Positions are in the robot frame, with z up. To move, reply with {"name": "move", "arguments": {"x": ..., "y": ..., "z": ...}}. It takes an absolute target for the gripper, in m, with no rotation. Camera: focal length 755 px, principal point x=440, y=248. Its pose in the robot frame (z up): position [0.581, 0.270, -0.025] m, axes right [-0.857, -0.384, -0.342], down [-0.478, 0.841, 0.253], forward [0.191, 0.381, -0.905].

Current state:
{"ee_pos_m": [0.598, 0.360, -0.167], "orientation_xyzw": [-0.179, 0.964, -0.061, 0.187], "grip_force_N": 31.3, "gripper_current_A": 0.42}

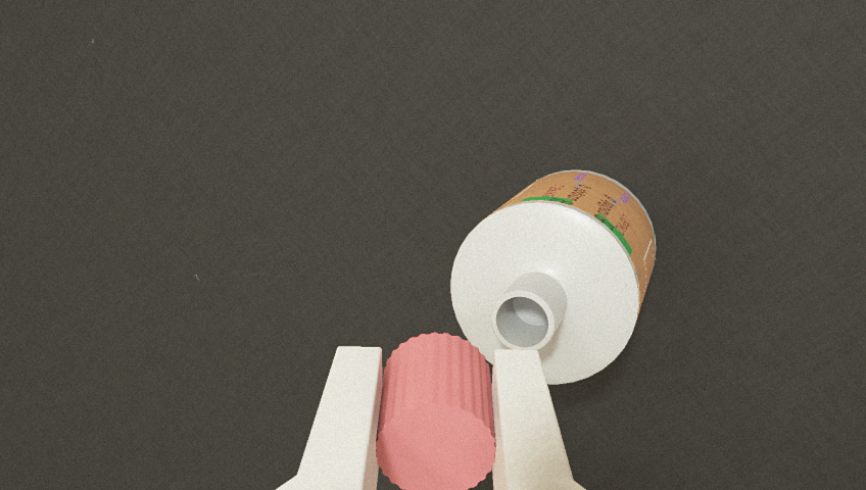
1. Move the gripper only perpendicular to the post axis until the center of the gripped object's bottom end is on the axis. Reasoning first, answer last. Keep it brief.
Now at [0.598, 0.360, -0.167]
Move by [-0.010, -0.009, 0.000]
x: 0.598 - 0.010 = 0.588
y: 0.360 - 0.009 = 0.351
z: -0.167 + 0.000 = -0.167
=> {"name": "move", "arguments": {"x": 0.588, "y": 0.351, "z": -0.167}}
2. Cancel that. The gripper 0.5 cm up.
{"name": "move", "arguments": {"x": 0.598, "y": 0.360, "z": -0.162}}
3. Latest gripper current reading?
0.42 A
